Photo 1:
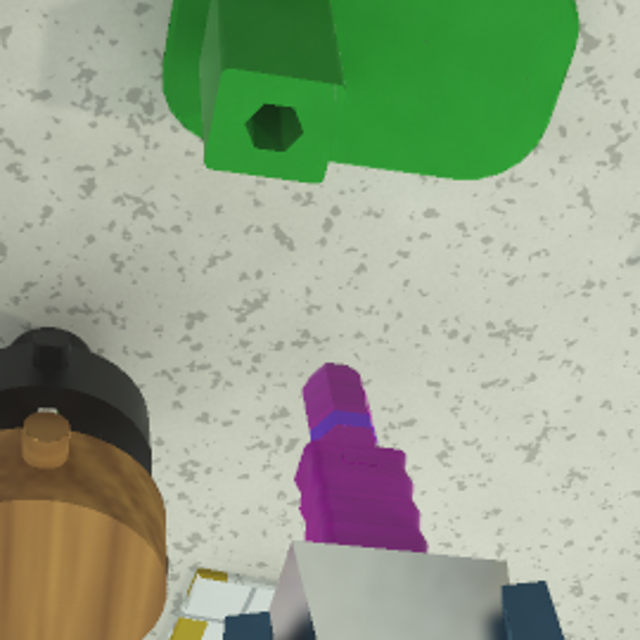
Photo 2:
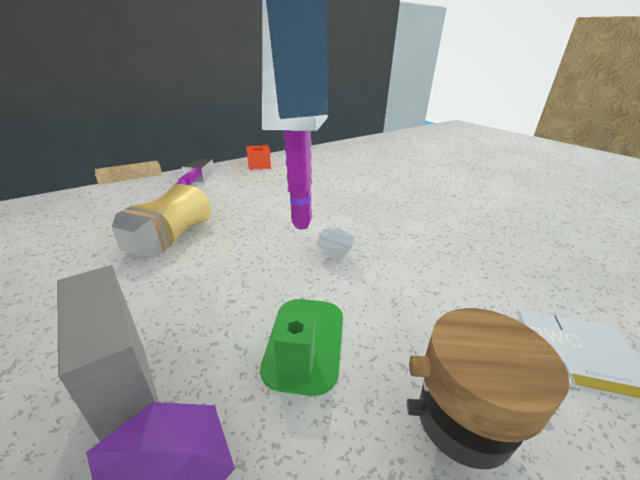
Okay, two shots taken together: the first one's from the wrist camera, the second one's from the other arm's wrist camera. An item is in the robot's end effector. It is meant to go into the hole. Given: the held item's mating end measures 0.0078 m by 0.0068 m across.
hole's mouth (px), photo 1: (274, 128)
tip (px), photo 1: (331, 378)
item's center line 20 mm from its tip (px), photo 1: (355, 495)
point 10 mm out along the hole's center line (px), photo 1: (278, 170)
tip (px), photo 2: (302, 226)
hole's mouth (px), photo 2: (295, 327)
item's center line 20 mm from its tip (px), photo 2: (299, 174)
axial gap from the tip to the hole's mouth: 48.1 mm
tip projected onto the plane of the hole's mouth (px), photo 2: (302, 320)
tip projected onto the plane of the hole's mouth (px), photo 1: (301, 147)

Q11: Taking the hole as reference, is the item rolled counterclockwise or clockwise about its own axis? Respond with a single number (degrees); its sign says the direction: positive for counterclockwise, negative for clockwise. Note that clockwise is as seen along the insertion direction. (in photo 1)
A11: -2

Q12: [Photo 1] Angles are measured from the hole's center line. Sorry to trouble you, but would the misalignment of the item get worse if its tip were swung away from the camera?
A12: Yes

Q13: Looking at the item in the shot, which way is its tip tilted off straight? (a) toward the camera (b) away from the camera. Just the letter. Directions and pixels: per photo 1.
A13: b

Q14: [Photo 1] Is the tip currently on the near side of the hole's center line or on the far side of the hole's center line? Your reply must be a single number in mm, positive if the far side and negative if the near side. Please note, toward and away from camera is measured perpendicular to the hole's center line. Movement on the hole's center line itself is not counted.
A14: 3.5
